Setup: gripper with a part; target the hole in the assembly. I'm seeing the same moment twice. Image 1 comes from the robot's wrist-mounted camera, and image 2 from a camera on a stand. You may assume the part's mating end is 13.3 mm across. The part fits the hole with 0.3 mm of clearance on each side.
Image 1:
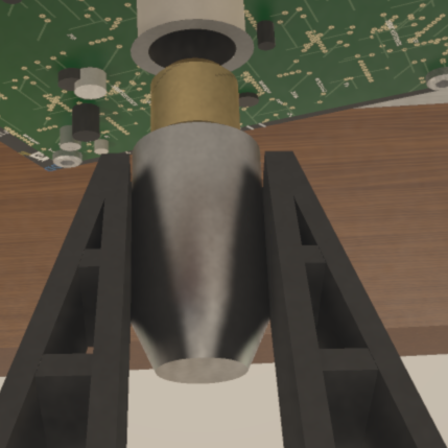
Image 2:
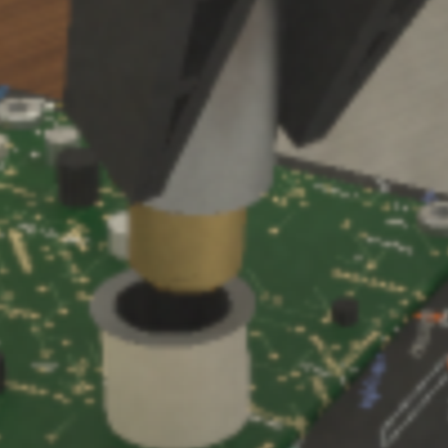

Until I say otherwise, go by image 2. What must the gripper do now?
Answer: Tilt the part's rear end 4.9 deg to the left and 4.6 deg away from the viewer, pivoting on its tip. Move the part 1 mm to the left and 2 mm away from the viewer. Then slide it straight in.
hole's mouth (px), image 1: (192, 51)
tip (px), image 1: (194, 75)
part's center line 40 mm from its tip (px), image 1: (200, 324)
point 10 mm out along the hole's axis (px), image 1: (195, 108)
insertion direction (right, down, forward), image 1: [-0.05, -0.94, 0.34]
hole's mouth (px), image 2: (173, 304)
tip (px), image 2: (183, 270)
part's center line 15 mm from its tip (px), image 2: (190, 160)
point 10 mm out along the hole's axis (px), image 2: (169, 229)
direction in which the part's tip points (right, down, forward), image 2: [-0.14, 0.77, 0.62]
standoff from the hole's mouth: 6 mm
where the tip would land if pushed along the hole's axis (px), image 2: (185, 312)
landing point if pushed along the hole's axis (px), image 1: (192, 43)

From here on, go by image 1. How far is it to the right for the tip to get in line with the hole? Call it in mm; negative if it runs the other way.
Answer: 0

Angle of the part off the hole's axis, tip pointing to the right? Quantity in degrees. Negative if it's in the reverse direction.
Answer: +1.1

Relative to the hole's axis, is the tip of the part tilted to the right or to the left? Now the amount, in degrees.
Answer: right, 1.1 deg
